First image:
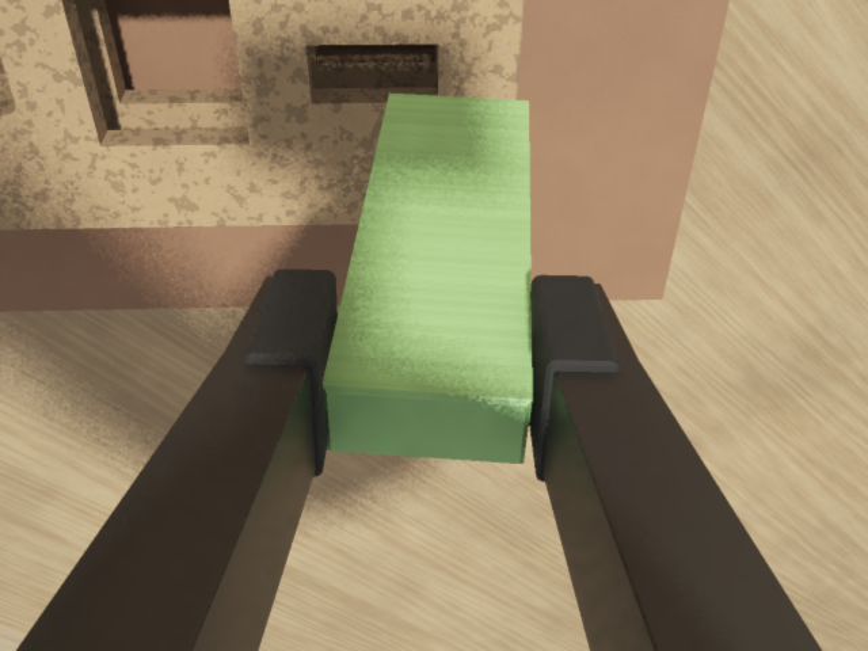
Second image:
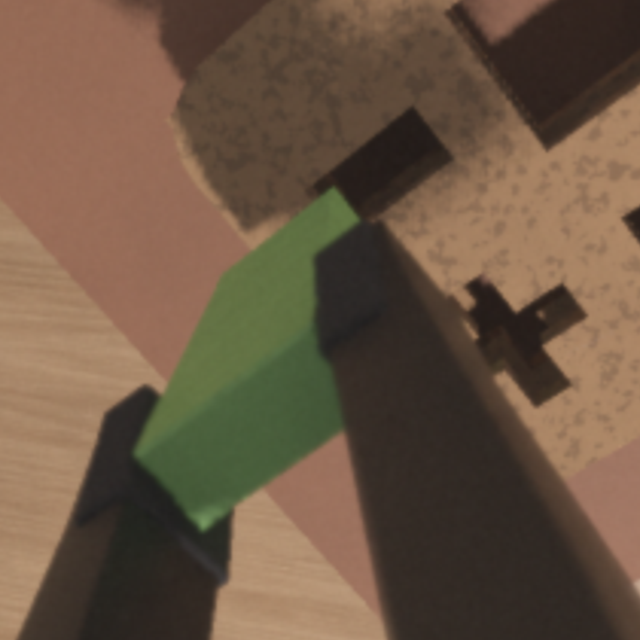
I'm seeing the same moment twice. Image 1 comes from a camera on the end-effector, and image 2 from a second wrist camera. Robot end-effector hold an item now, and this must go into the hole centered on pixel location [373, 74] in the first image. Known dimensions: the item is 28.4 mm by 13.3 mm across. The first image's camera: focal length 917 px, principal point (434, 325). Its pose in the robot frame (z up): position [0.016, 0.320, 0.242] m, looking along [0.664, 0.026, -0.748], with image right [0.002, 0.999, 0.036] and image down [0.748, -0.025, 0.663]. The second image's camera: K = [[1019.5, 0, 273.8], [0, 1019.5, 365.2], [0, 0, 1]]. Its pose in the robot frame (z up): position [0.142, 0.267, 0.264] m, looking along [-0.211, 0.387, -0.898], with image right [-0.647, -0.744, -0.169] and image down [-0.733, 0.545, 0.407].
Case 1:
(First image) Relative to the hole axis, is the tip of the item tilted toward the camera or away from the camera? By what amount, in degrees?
Away, 0.4 deg

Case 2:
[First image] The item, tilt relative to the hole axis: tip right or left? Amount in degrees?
Right, 6.2 deg

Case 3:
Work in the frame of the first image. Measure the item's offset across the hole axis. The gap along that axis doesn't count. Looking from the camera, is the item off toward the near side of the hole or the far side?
Far side
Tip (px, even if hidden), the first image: (457, 124)
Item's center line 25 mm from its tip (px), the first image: (450, 189)
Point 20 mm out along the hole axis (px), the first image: (372, 118)
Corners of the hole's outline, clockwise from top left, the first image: (305, 45), (438, 44), (438, 102), (311, 103)
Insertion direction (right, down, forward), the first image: [-0.04, -0.66, 0.75]
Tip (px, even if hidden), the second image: (298, 256)
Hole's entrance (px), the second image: (378, 175)
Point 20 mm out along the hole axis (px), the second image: (370, 199)
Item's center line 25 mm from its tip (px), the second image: (289, 291)
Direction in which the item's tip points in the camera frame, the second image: [0.08, -0.35, 0.93]
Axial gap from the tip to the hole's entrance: 23 mm
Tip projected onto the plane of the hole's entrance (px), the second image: (313, 223)
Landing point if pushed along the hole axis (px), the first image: (452, 74)

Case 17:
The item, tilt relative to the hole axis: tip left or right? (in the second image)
Left

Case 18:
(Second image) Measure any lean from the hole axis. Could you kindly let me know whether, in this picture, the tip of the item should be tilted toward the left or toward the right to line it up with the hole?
The tip should be tilted toward the right.

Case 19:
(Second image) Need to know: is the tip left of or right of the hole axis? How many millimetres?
Left, 9 mm

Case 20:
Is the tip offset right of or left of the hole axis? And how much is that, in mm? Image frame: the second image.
Left, 9 mm
